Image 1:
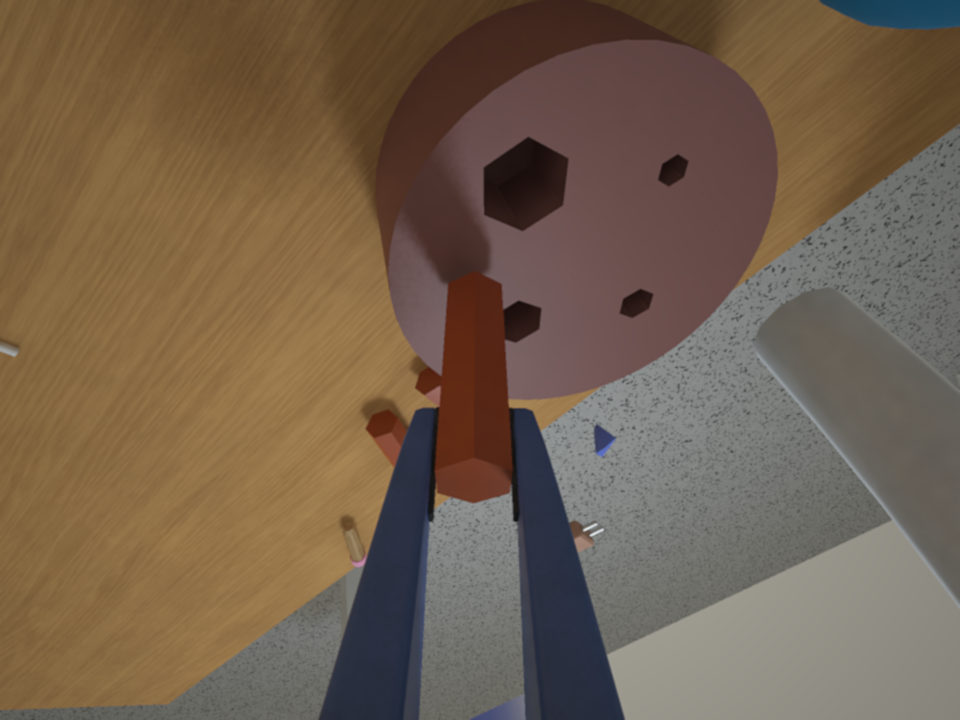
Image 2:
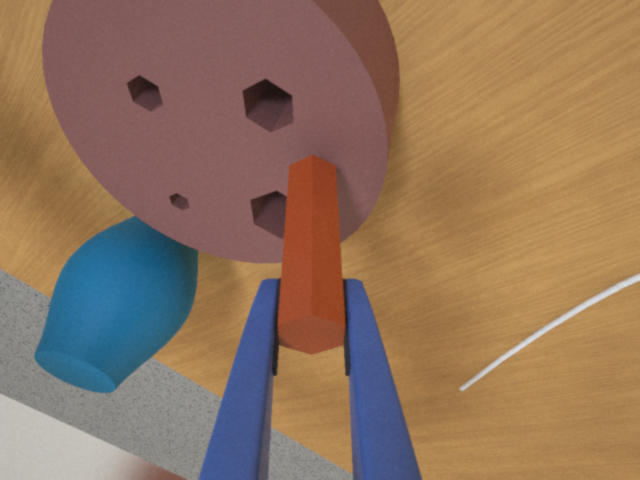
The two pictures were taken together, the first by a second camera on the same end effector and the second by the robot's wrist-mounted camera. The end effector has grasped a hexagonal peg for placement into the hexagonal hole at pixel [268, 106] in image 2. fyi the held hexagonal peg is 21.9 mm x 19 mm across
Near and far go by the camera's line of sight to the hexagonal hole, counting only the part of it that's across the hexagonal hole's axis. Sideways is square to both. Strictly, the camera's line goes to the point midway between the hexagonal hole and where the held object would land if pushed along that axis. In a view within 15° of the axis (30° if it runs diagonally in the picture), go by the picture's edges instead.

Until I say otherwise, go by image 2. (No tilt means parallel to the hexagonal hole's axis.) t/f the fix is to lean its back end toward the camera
false

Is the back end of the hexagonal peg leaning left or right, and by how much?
Right, 11°

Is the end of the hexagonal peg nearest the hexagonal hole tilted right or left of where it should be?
left

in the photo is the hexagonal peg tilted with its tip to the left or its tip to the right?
left

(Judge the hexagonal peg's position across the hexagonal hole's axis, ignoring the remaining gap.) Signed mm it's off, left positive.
-28.0 mm

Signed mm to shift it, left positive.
28.0 mm

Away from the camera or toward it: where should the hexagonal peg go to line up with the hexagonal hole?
Toward it

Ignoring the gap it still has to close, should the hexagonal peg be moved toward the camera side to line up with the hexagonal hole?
Yes
